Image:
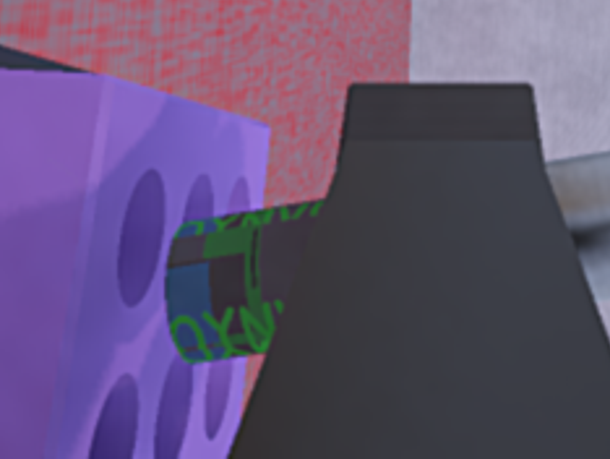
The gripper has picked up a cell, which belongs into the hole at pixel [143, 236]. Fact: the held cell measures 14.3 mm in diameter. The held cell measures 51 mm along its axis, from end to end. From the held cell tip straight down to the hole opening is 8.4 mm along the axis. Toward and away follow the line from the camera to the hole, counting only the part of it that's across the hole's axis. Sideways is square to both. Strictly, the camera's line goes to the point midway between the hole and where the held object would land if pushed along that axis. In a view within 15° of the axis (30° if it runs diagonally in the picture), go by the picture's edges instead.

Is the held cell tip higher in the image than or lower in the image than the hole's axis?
lower

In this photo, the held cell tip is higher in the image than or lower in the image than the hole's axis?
lower

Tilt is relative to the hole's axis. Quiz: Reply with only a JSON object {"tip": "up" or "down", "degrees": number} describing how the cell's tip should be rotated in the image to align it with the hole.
{"tip": "up", "degrees": 11.2}

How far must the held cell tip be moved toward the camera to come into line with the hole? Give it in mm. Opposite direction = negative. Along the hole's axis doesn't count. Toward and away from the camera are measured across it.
-7.1

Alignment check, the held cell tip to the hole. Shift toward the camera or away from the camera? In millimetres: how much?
away, 7.1 mm

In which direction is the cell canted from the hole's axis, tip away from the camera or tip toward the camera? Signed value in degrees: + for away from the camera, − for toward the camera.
6.0

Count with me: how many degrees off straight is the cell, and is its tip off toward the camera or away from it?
6.0 degrees, away from the camera.
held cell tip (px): (188, 291)
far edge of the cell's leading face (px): (212, 289)
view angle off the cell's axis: 68.2 deg
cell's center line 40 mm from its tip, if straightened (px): (560, 314)
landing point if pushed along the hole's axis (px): (113, 286)
